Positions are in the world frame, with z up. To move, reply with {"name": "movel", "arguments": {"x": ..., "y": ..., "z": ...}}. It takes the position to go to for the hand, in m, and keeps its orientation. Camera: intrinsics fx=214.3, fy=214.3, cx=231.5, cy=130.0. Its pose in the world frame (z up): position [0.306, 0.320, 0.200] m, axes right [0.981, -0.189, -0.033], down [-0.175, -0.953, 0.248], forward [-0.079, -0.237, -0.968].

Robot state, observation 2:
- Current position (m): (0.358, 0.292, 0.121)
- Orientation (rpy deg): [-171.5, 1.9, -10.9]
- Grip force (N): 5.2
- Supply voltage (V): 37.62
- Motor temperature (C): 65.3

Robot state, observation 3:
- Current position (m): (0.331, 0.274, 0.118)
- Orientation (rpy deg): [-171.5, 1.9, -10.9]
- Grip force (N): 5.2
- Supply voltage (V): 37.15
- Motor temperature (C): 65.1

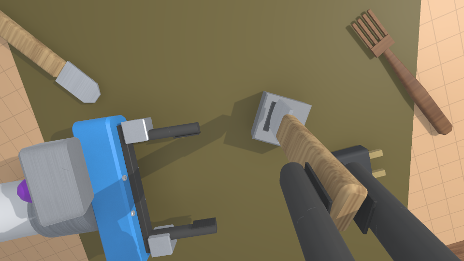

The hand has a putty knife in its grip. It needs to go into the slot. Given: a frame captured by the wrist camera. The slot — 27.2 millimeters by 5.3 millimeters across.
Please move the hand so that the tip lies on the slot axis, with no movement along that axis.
{"name": "movel", "arguments": {"x": 0.328, "y": 0.268, "z": 0.118}}
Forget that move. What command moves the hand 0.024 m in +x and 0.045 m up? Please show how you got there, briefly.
Now at (0.331, 0.274, 0.118)
Move by (0.024, 0.000, 0.045)
x: 0.331 + 0.024 = 0.355
y: 0.274 + 0.000 = 0.274
z: 0.118 + 0.045 = 0.163
So: {"name": "movel", "arguments": {"x": 0.355, "y": 0.274, "z": 0.163}}
